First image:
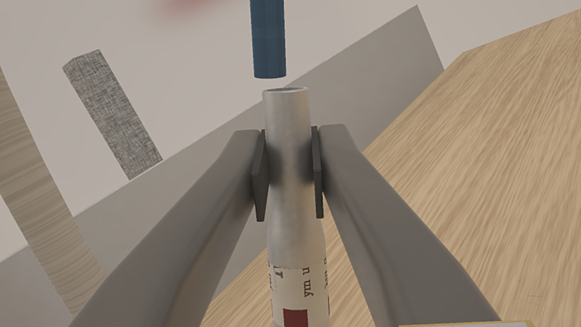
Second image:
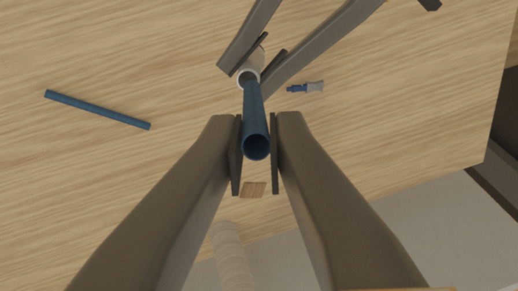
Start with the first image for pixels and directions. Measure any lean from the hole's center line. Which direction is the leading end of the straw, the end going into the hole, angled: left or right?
left

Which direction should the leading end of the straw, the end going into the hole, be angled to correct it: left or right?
right

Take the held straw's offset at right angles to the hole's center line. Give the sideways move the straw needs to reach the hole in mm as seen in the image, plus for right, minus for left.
+4.1 mm

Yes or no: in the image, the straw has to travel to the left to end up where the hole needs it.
No

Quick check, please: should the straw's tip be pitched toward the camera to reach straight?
Yes

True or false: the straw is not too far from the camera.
False

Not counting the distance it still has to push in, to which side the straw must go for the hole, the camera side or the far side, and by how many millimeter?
To the camera side, 1.1 mm.
